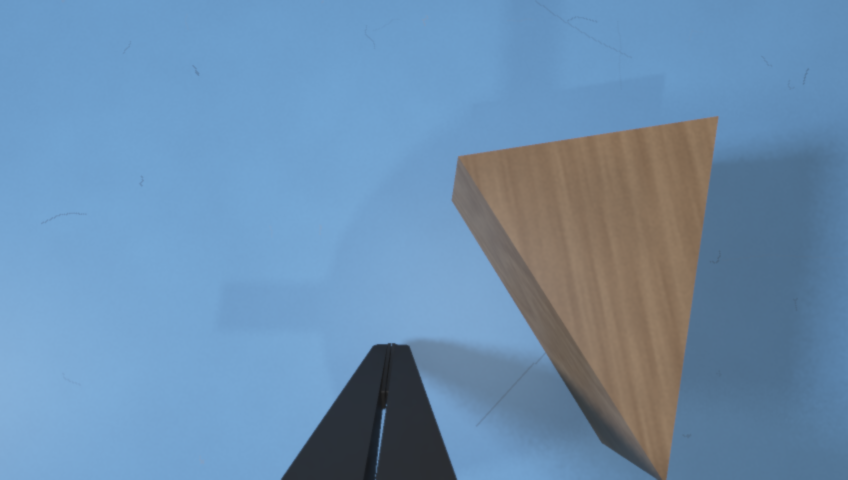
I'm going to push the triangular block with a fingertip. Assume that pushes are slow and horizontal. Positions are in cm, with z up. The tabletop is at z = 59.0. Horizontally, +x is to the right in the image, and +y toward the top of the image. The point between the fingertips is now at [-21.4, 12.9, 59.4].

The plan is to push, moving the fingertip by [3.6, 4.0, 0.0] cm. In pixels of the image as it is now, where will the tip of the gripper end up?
[531, 193]

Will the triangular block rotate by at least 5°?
Yes

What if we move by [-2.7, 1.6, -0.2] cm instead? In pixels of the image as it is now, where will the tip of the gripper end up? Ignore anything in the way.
[287, 289]

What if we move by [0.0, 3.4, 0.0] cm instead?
[393, 216]

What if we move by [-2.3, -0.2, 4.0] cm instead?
[243, 372]

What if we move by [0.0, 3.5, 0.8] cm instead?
[391, 204]
